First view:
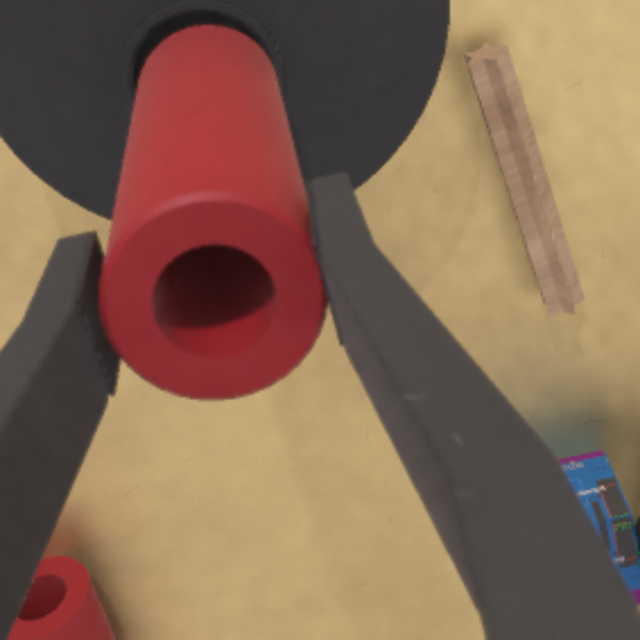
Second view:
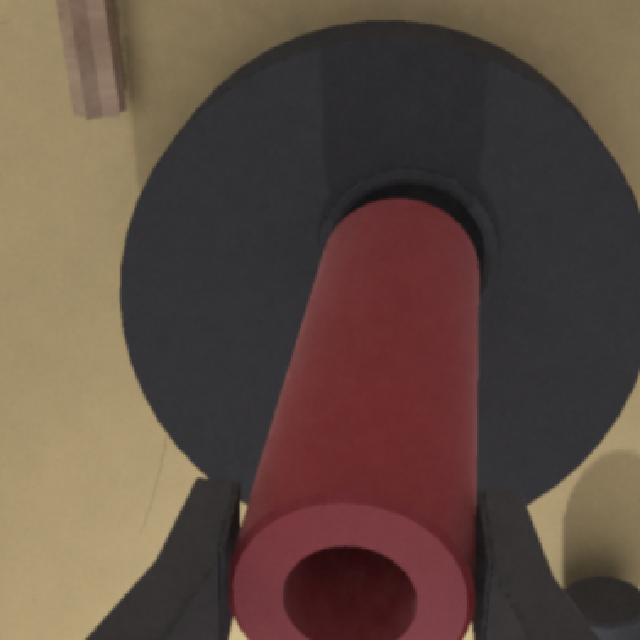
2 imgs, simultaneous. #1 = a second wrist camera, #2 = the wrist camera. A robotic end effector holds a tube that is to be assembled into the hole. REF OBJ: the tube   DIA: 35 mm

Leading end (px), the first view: (208, 93)
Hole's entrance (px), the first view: (201, 79)
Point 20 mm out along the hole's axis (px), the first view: (199, 110)
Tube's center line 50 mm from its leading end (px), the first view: (210, 161)
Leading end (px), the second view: (400, 273)
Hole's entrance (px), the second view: (408, 260)
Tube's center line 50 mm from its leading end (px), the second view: (383, 382)
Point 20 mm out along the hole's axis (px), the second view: (409, 288)
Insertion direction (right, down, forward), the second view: [-0.01, -0.38, 0.93]
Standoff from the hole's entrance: 10 mm
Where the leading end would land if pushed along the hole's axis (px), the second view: (399, 258)
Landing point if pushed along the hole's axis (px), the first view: (209, 78)
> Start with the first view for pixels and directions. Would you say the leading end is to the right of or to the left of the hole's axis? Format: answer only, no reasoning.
Right
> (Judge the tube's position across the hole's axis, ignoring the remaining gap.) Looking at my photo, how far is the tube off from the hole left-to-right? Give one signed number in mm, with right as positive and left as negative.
+2 mm
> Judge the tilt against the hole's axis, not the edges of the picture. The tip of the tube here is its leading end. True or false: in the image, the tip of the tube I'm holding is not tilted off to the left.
False
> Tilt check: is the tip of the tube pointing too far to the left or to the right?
left
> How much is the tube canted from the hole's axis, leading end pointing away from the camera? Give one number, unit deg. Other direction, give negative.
7
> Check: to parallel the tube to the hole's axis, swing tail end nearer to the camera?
No
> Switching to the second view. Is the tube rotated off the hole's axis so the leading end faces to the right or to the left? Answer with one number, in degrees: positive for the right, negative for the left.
4
